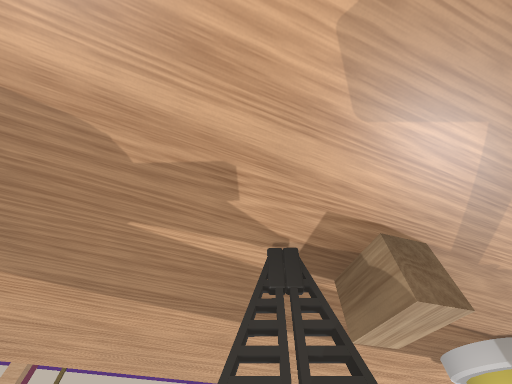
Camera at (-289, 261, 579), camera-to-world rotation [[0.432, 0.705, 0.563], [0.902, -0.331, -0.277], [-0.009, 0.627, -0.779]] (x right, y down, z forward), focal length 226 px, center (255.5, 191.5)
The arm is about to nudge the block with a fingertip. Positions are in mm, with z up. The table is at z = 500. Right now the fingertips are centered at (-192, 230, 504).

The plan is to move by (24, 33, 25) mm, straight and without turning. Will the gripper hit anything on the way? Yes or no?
Yes
